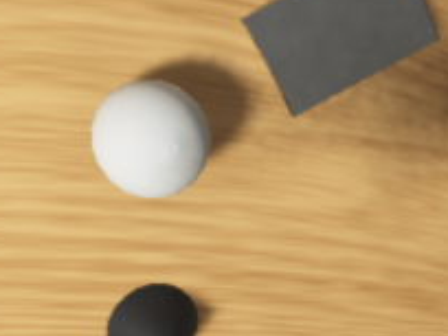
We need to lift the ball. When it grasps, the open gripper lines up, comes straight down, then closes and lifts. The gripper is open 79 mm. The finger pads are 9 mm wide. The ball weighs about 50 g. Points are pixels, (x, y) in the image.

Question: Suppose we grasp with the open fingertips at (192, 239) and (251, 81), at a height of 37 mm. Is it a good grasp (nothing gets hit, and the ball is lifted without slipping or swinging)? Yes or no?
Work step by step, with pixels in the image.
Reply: Way in: clear.
Between the pads: nothing. They close 4 mm to the side of it.
Answer: No
